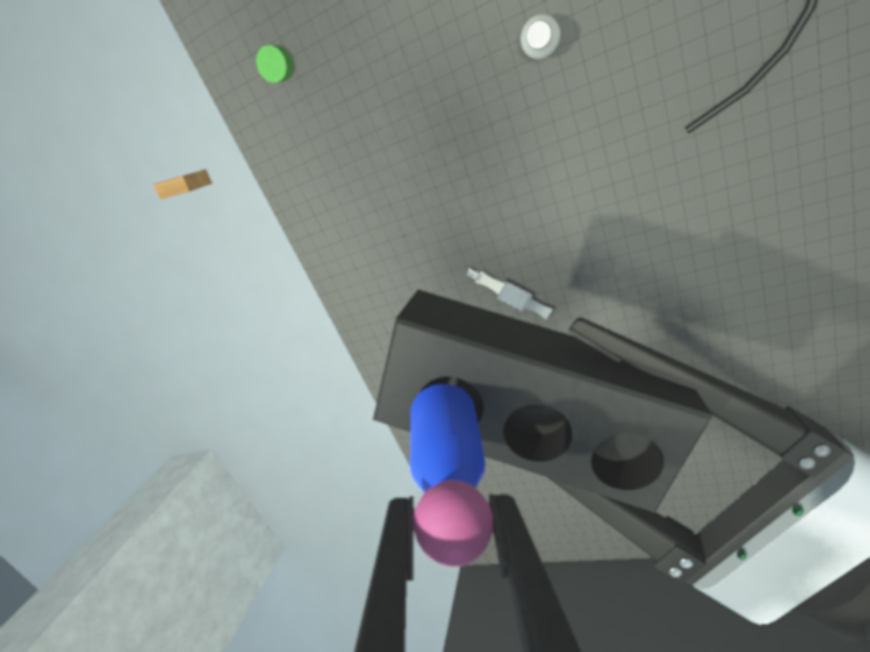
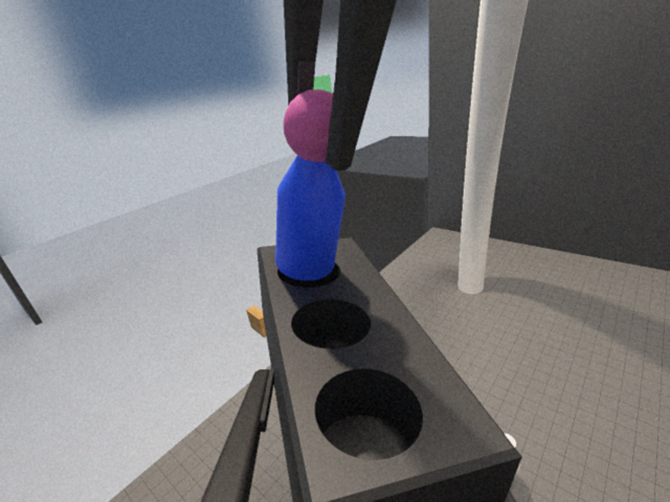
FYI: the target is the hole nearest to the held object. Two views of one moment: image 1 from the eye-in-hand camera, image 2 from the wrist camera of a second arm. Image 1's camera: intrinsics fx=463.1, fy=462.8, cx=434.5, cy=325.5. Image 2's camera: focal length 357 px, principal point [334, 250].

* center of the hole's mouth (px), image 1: [450, 405]
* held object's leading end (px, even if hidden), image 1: [442, 411]
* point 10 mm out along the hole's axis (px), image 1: [446, 418]
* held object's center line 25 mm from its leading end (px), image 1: [446, 446]
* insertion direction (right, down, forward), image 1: [0.19, -0.36, 0.91]
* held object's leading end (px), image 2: [305, 261]
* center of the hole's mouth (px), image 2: [309, 270]
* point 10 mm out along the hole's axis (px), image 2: [308, 251]
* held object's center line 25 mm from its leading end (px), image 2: [309, 215]
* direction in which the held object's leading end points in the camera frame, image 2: [-0.12, 0.78, 0.61]
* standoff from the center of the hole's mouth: 3.9 mm
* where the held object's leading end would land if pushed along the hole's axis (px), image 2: [305, 268]
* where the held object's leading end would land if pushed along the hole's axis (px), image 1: [444, 406]

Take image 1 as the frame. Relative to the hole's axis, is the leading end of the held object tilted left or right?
left

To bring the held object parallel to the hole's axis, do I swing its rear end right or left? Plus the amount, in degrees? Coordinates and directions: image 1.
13 deg left

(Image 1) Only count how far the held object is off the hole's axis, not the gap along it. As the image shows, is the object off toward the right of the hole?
No

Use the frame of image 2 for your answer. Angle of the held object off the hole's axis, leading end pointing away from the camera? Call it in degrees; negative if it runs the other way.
12

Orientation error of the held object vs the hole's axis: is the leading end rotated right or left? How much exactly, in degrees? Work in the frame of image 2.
5 deg left

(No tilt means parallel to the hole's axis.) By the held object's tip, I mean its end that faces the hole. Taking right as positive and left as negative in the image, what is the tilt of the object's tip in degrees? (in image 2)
-5°
